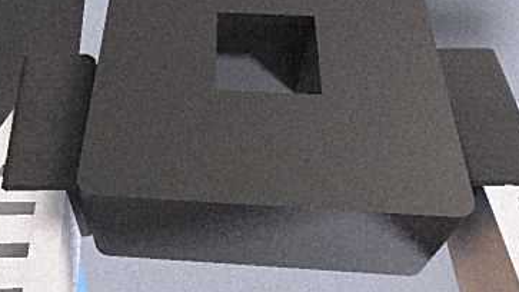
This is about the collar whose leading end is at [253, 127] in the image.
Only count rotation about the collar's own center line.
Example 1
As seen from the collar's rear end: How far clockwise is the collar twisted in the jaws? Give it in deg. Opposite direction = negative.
+4
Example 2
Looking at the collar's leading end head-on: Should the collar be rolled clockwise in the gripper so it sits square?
Yes
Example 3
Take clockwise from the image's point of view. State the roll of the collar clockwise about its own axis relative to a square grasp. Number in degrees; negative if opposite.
+4
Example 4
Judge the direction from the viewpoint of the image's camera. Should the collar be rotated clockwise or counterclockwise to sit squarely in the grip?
Counterclockwise
